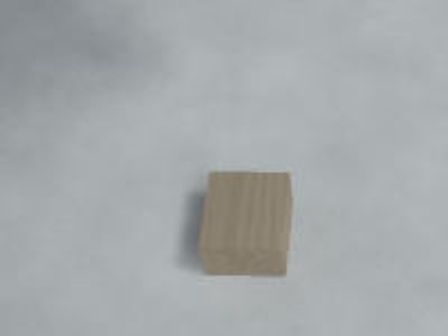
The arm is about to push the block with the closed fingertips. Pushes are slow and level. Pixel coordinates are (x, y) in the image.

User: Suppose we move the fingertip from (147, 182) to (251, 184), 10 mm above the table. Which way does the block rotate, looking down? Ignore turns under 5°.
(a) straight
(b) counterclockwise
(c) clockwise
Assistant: c
